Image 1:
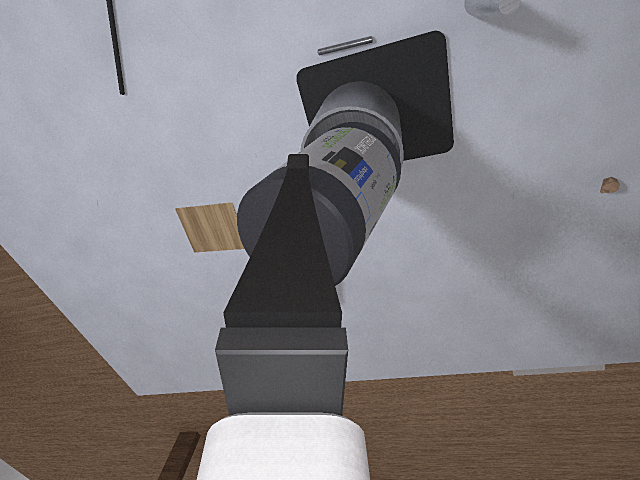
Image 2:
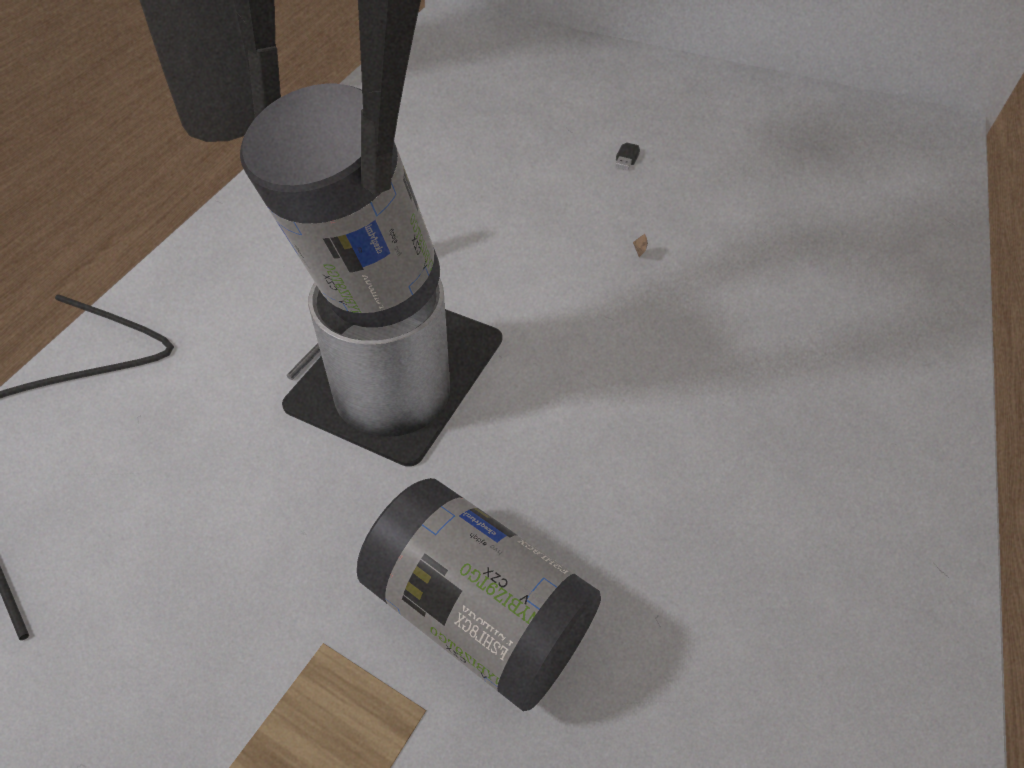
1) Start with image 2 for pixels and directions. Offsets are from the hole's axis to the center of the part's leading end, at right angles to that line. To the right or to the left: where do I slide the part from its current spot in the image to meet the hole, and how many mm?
To the left, 5.3 mm
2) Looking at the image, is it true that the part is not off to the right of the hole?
No
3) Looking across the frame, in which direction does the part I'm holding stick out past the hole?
To the right.
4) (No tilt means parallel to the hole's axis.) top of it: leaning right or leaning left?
left
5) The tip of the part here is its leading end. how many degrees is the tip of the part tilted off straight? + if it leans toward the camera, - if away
-8°
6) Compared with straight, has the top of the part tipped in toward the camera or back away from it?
It has tipped 8 degrees in toward the camera.
